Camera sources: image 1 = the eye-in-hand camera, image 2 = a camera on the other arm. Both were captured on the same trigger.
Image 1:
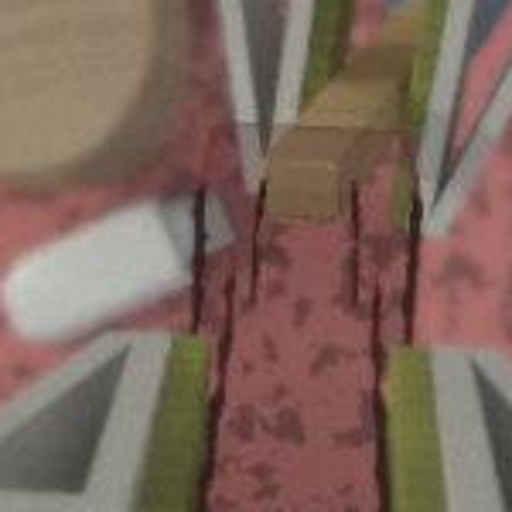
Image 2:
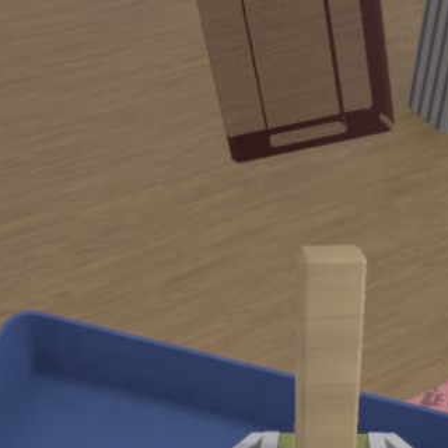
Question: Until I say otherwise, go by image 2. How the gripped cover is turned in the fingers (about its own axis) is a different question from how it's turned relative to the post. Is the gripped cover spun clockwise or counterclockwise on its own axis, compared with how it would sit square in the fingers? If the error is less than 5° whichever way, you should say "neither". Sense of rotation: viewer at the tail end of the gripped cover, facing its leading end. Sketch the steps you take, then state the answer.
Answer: Across its leading end, its midline runs from (229,150) to (383,117)
Square in the fingers, that would run from (229,150) to (383,117)
So it's rolled about 0°
=> neither
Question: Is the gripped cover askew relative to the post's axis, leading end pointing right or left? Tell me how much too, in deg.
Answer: 11° right
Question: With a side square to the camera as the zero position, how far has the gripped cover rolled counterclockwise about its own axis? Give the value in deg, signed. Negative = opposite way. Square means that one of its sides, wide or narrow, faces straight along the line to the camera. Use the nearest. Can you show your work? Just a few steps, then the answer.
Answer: Across its leading end, its midline runs from (229,150) to (383,117)
Square to the camera, that would run from (229,148) to (384,118)
So it's rolled about 5° counterclockwise
=> 5
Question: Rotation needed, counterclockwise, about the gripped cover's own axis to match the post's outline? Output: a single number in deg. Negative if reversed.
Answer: 2
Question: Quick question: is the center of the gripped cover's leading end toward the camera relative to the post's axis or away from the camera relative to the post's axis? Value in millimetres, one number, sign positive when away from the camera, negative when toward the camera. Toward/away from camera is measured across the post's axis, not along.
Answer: -2.0
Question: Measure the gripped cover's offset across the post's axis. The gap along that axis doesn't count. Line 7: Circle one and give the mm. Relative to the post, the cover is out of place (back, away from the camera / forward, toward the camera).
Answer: Forward, toward the camera, 2.0 mm
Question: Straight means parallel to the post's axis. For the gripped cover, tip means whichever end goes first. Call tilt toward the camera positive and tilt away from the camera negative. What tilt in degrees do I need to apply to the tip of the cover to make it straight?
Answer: +2°
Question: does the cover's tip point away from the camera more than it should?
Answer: yes
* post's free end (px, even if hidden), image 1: (299,190)
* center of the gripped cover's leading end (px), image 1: (307,213)
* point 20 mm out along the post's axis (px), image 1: (228,280)
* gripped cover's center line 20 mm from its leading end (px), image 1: (302,318)
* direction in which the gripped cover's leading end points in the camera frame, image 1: [0.03, -0.42, 0.91]
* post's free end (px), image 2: (331,251)
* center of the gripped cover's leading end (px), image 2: (306,133)
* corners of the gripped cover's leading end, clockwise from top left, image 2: (226,136), (370,106), (397,130), (232,165)
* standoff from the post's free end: 10.2 mm
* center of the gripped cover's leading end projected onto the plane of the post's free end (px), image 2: (304,256)
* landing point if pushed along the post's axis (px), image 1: (339,170)
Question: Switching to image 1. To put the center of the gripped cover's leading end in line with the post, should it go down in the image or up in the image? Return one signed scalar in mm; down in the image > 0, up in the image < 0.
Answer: 1.6
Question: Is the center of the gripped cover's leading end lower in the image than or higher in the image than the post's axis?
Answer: higher
